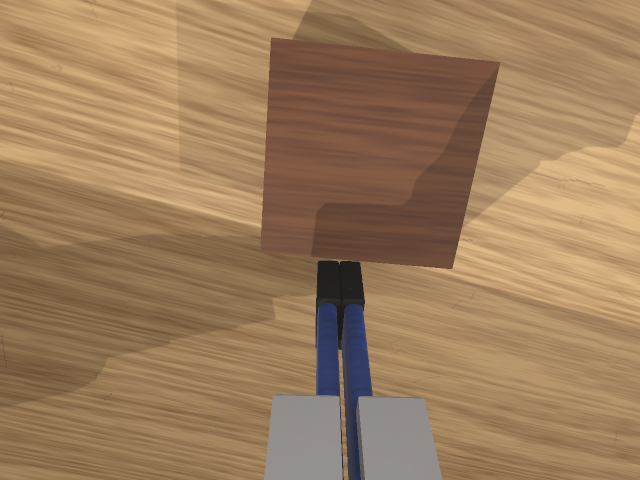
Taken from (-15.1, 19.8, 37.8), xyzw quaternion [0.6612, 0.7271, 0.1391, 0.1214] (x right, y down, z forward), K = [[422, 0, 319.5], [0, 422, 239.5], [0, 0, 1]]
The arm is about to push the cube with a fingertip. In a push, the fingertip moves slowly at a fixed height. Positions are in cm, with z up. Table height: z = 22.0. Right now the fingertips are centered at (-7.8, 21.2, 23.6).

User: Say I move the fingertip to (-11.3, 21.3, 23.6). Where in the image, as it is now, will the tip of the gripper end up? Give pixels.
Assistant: (349, 194)

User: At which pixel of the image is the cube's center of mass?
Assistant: (360, 148)

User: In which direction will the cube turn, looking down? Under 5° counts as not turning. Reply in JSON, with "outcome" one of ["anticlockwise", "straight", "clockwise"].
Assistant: {"outcome": "straight"}

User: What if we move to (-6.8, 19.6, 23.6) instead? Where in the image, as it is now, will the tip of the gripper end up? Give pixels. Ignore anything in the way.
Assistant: (291, 304)

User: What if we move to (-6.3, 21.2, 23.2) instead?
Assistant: (332, 315)

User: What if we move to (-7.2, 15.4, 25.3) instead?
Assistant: (164, 310)

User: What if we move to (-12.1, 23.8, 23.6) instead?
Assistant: (425, 180)

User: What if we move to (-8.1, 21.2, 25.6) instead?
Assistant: (341, 304)
